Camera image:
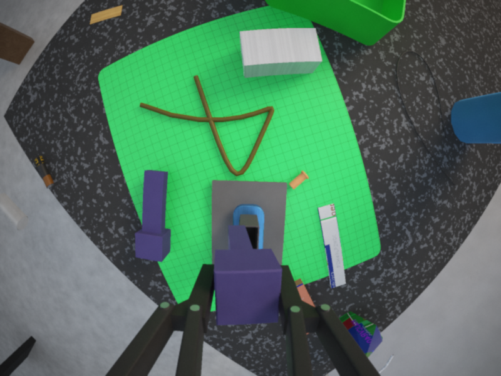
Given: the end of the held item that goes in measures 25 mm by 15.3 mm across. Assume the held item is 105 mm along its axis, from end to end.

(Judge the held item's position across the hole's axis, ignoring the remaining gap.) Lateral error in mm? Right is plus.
-11.5 mm

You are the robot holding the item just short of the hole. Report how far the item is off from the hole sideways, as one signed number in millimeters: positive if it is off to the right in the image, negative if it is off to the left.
-11.5 mm

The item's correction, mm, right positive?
11.5 mm

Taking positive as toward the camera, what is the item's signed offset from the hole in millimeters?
+4.3 mm

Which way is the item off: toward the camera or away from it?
Toward the camera, 4.3 mm.

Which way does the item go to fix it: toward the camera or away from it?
Away from the camera, 4.3 mm.

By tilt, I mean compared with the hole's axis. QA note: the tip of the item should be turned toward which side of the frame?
Right

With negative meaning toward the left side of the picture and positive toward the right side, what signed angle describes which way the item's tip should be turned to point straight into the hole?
+6°

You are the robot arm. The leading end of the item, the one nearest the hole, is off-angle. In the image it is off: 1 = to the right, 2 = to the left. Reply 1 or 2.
2
